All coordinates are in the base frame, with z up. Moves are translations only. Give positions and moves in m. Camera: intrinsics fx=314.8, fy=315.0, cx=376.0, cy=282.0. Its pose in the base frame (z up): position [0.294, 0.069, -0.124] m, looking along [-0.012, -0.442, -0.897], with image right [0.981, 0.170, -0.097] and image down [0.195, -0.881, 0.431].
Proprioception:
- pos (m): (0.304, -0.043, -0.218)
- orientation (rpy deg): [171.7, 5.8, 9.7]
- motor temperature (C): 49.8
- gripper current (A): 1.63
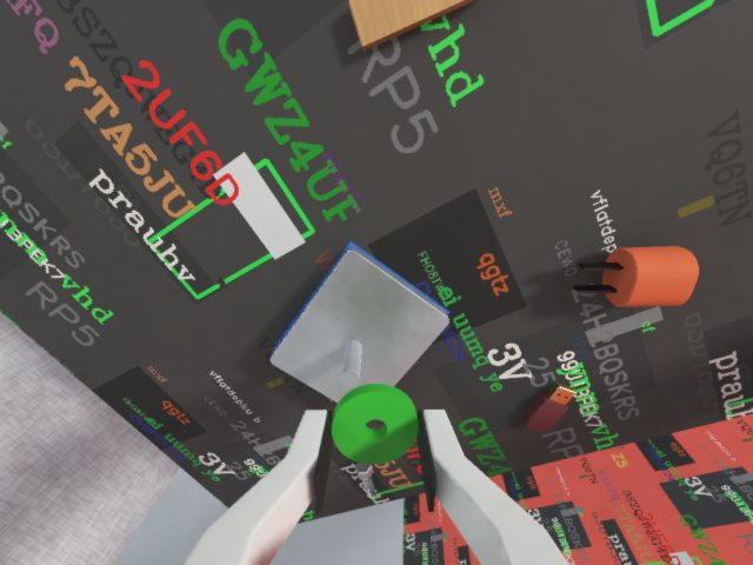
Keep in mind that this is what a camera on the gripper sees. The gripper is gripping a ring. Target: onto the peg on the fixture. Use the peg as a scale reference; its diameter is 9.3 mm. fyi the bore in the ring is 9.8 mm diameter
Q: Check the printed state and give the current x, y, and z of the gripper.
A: (0.304, -0.043, -0.218)
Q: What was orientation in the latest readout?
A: [171.7, 5.8, 9.7]
